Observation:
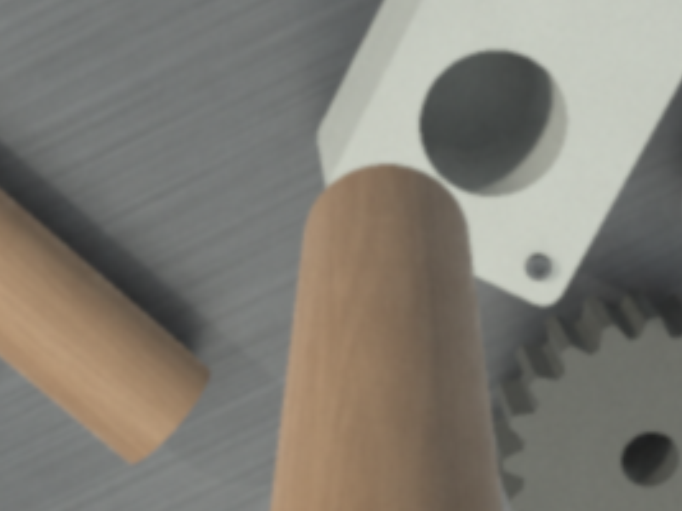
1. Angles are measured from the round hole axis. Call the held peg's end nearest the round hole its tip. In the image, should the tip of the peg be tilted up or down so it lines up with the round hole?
down
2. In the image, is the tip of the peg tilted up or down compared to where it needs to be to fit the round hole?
up
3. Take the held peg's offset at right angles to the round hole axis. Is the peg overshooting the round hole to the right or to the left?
left
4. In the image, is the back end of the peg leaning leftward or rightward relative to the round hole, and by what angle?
Leftward, 4°
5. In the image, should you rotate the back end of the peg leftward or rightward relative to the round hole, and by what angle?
Rightward, 4°
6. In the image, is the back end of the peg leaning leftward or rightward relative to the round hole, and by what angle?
Leftward, 4°
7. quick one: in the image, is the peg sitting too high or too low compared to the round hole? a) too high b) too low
b
